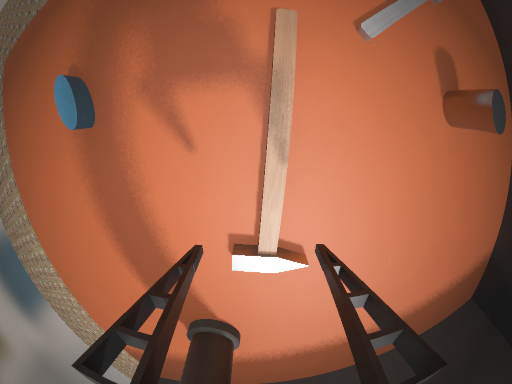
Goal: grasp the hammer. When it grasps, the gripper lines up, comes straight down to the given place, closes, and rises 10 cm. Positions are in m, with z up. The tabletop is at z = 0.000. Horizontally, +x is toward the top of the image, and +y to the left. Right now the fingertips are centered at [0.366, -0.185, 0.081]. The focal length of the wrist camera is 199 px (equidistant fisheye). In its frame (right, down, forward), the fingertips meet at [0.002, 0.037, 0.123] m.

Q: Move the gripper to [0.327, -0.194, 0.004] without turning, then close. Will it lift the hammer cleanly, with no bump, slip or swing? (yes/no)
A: yes

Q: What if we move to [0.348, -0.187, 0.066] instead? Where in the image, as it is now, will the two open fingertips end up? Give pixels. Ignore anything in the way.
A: [212, 257] and [309, 256]

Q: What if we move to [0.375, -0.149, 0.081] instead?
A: [151, 233] and [259, 236]

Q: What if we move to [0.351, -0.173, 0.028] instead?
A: [206, 228] and [285, 229]

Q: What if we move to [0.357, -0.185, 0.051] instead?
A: [213, 236] and [304, 236]

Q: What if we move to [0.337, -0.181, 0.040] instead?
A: [213, 248] and [294, 248]

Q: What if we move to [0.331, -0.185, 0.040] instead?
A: [218, 254] and [298, 254]

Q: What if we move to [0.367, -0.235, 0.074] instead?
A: [279, 242] and [374, 235]
